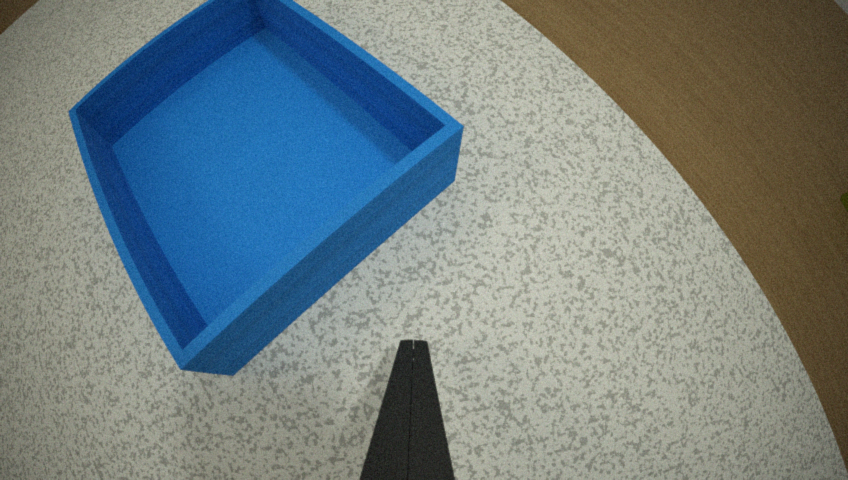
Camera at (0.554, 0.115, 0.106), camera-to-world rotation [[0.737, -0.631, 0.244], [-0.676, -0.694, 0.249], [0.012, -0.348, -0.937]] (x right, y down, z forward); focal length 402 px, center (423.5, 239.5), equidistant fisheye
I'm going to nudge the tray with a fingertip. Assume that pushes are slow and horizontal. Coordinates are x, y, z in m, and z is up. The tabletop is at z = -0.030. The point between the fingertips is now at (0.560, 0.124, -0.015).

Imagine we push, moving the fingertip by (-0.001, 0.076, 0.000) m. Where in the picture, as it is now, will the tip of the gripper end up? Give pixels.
(269, 184)

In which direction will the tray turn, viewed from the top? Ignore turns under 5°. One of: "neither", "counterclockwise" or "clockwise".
neither

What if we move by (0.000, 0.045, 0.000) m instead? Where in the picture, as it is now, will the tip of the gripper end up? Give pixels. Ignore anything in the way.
(322, 242)
